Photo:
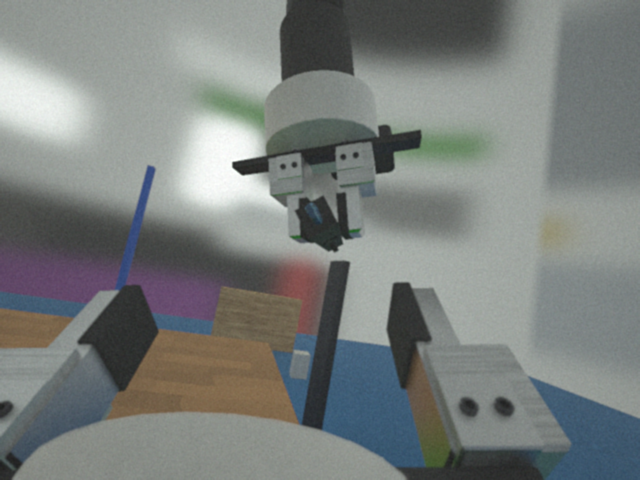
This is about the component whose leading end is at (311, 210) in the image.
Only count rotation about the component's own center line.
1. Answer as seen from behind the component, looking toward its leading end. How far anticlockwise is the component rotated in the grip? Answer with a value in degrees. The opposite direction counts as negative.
-23
